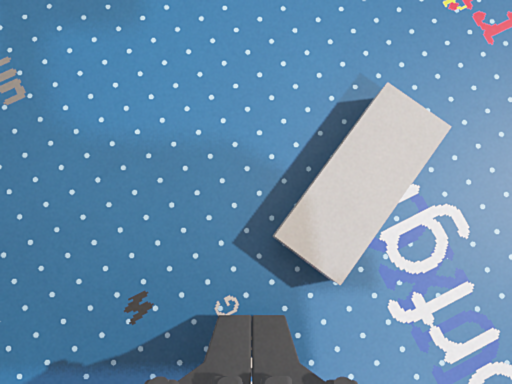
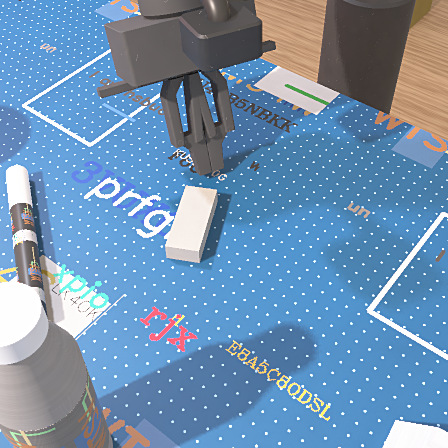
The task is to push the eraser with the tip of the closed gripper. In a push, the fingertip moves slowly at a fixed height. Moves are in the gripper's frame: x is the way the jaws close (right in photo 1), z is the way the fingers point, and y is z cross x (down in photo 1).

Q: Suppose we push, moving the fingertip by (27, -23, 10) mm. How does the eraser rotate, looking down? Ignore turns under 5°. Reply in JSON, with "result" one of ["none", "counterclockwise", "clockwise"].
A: {"result": "counterclockwise"}
